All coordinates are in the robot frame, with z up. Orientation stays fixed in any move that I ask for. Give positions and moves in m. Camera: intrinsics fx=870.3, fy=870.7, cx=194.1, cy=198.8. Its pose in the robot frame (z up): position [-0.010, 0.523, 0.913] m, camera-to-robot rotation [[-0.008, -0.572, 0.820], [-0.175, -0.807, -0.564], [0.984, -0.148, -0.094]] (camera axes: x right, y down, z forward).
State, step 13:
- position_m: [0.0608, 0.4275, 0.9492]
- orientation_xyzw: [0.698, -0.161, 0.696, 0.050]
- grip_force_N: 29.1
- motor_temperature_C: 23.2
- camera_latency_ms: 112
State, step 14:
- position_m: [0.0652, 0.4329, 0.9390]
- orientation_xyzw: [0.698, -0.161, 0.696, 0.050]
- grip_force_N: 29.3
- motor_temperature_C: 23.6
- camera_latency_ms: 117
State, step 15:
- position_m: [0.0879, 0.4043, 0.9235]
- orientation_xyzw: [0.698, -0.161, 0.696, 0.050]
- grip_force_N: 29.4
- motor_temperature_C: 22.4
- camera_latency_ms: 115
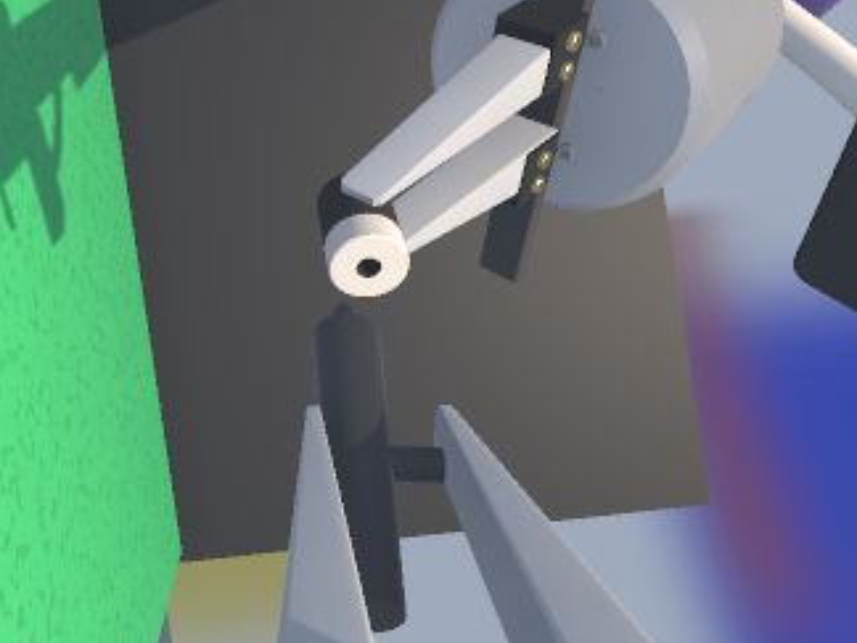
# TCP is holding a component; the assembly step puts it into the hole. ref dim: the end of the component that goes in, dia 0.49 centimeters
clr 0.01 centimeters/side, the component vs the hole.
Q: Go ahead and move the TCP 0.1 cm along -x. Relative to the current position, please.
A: [-0.0010, 0.0000, 0.0000]

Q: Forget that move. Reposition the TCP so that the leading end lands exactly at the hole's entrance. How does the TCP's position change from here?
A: [0.0120, -0.0006, 0.0068]

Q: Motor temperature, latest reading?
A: 22.4 C
